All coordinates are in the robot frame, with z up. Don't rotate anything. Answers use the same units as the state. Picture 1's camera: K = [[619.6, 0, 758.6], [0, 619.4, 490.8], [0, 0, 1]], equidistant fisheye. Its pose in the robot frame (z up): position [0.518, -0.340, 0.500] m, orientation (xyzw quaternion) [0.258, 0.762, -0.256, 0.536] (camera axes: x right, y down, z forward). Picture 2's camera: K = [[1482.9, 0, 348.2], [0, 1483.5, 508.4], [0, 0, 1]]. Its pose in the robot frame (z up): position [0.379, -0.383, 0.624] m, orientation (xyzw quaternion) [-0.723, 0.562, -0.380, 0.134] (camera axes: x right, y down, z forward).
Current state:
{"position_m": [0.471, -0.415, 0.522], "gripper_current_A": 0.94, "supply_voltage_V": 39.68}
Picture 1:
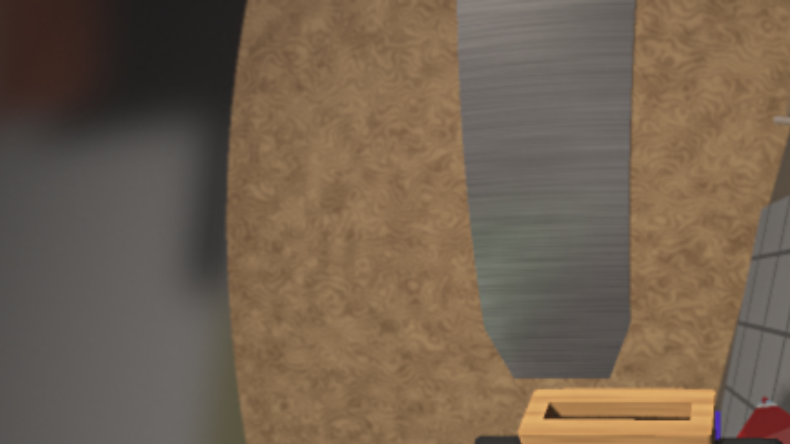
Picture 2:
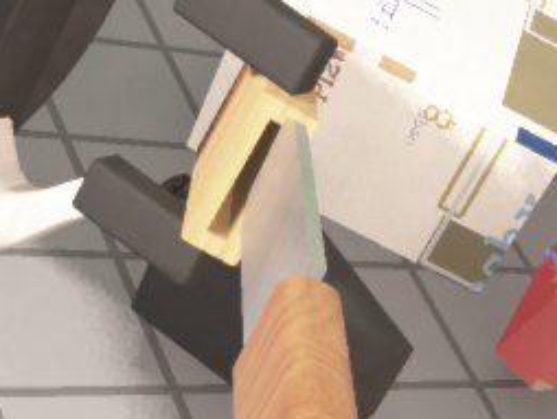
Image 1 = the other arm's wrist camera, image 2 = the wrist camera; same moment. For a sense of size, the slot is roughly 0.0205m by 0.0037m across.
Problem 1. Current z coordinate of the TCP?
0.522 m
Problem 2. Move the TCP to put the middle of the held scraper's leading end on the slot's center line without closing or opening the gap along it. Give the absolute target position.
[0.469, -0.414, 0.515]
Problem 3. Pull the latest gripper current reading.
0.94 A
